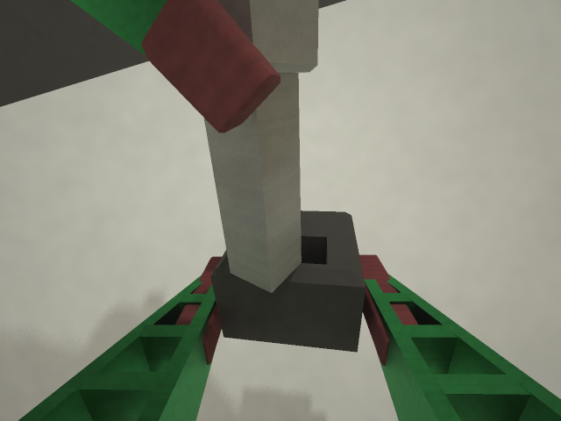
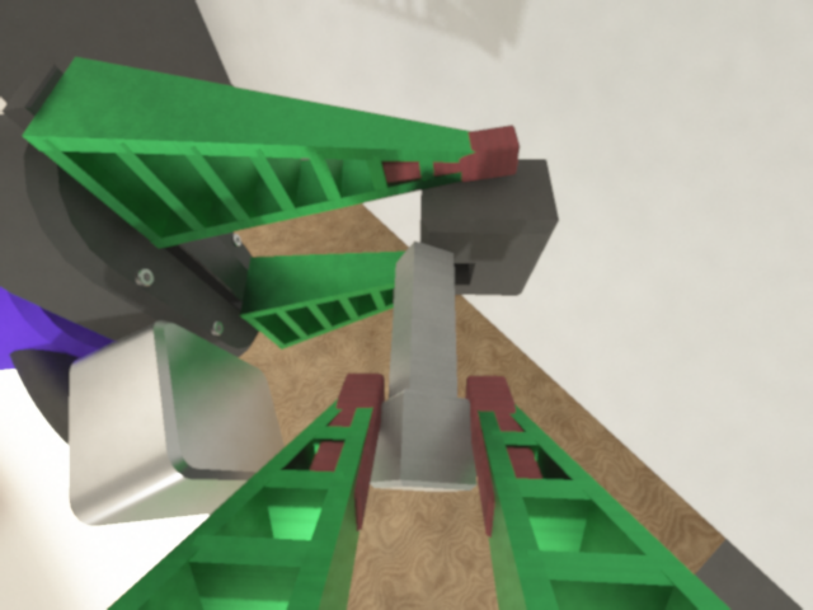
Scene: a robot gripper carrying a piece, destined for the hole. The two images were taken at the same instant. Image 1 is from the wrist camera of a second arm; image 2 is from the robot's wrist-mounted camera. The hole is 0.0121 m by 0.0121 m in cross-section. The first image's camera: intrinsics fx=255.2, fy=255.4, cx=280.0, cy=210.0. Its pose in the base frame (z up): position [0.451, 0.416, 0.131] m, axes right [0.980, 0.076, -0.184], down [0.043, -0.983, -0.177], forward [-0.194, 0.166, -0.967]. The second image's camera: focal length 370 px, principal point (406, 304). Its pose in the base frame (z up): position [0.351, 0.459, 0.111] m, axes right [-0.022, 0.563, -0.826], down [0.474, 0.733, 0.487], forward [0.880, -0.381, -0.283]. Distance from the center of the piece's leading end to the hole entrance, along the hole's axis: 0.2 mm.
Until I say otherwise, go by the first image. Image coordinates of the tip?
(266, 267)
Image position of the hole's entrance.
(303, 248)
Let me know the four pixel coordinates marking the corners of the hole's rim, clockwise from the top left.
(283, 235), (327, 237), (327, 264), (276, 261)
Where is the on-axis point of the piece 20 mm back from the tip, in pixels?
(259, 188)
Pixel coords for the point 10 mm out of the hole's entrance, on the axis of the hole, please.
(303, 214)
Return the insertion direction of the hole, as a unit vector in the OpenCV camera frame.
[0.05, 0.90, 0.44]
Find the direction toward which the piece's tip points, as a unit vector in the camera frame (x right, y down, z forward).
[0.05, 0.90, 0.44]
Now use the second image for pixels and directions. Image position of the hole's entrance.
(452, 274)
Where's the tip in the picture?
(424, 258)
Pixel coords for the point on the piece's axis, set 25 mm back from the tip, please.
(422, 340)
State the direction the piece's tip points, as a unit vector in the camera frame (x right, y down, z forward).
[0.04, -0.88, 0.47]
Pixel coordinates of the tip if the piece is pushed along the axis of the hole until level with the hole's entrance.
(424, 258)
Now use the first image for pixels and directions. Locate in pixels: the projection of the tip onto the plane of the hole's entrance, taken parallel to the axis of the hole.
(266, 268)
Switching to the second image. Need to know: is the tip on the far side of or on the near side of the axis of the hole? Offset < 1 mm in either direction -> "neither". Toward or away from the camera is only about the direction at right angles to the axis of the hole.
Near side
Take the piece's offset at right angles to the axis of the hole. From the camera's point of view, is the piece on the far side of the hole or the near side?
The near side
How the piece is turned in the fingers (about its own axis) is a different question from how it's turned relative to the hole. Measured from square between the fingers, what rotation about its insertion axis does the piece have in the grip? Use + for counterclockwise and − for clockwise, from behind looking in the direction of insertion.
-28°
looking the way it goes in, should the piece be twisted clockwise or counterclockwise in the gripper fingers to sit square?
counterclockwise
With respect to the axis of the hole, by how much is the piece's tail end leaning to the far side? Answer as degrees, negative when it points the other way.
0
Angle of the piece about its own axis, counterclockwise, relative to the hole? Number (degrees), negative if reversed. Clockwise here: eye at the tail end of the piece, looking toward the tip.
-26
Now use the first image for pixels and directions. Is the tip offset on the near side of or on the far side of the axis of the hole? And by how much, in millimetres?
7.3 mm to the near side
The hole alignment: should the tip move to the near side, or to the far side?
Far side
